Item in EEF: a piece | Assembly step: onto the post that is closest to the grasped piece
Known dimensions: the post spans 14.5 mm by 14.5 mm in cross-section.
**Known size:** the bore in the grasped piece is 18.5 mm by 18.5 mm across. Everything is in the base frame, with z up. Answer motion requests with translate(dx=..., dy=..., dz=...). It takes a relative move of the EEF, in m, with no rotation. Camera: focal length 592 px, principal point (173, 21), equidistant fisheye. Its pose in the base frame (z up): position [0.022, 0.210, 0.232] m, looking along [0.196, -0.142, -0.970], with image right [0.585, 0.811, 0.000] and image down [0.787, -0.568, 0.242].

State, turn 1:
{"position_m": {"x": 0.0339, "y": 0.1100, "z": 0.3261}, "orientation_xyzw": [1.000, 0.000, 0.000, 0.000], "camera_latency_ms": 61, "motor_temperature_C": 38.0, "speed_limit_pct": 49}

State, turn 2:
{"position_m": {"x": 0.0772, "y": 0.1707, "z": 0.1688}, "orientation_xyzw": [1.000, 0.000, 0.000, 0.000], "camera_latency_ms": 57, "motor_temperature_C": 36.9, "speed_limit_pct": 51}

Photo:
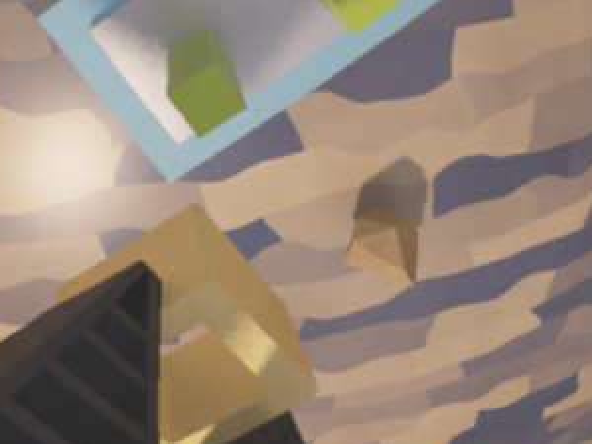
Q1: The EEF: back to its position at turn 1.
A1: translate(dx=-0.0433, dy=-0.0607, dz=0.1573)

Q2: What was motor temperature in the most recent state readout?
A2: 36.9 C

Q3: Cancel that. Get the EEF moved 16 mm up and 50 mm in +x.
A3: translate(dx=0.0500, dy=0.0000, dz=0.0160)
